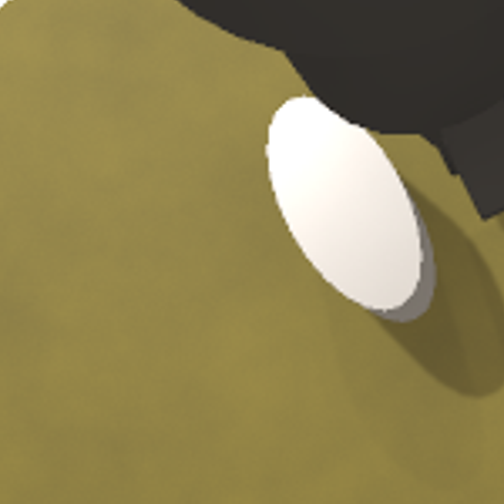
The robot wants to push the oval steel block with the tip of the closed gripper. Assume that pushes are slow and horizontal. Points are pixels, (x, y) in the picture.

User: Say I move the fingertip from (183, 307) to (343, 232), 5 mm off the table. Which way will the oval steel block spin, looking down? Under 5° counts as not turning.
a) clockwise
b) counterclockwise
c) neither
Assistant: c
